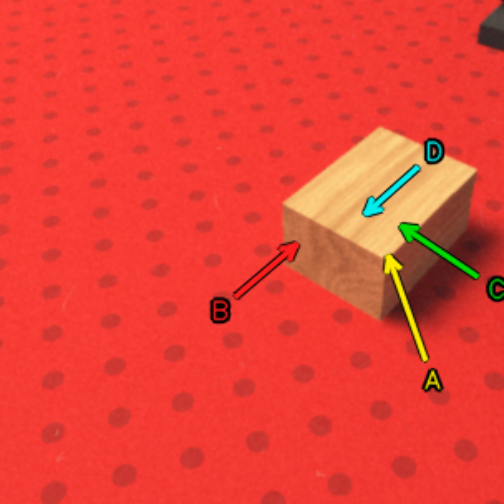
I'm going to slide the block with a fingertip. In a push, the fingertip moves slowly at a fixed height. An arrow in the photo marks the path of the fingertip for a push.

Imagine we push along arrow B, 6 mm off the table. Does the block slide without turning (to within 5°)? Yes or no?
No
